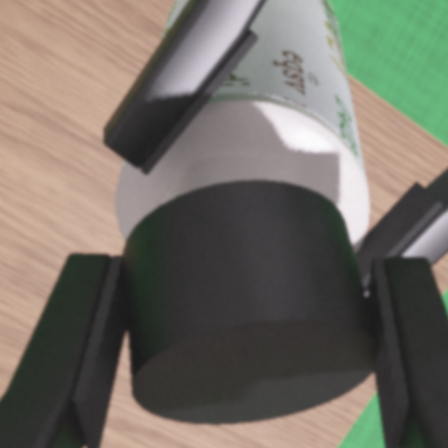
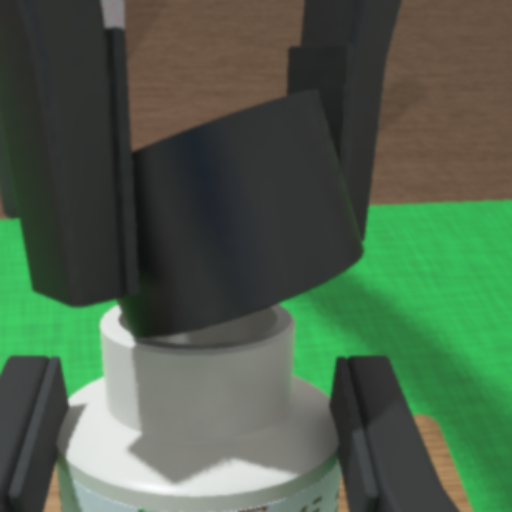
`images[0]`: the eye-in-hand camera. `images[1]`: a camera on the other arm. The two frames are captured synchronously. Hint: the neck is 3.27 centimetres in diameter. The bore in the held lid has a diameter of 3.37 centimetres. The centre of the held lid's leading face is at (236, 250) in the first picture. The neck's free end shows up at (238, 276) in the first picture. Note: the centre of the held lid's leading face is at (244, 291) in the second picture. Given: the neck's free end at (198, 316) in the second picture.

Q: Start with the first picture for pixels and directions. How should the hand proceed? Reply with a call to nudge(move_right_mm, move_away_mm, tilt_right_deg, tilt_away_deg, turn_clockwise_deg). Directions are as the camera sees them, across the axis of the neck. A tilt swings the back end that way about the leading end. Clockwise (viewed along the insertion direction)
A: nudge(0.6, 11.2, -11, -18, 0)
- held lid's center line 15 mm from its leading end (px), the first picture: (249, 330)
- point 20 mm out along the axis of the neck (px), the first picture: (233, 355)
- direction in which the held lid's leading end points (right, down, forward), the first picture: [-0.15, -0.85, 0.50]
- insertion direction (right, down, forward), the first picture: [0.02, -0.65, 0.76]
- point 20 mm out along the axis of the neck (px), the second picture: (196, 194)
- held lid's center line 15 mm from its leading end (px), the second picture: (211, 195)
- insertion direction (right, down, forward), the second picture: [0.00, 0.92, 0.39]
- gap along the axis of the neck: 6.7 mm
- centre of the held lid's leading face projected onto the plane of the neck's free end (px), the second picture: (244, 332)
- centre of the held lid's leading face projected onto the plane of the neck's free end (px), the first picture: (238, 227)
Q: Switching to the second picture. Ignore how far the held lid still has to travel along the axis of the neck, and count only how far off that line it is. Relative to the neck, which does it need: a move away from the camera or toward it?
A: away
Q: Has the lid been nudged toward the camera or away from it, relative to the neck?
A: Toward it
